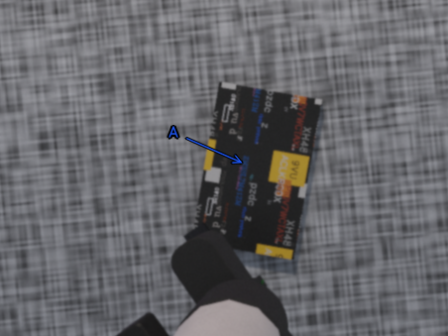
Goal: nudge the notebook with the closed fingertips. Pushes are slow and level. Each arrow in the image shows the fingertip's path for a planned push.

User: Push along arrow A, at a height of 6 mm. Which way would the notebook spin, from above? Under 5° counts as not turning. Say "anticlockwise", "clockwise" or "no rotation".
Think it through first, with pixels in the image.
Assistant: The push goes from (186, 138) to (241, 162).
In the image, it goes mostly right.
The center of mass is at (256, 170).
The push's line passes through the center of mass.
Pushing right, through the center of mass, slides it with almost no turn.
Answer: no rotation
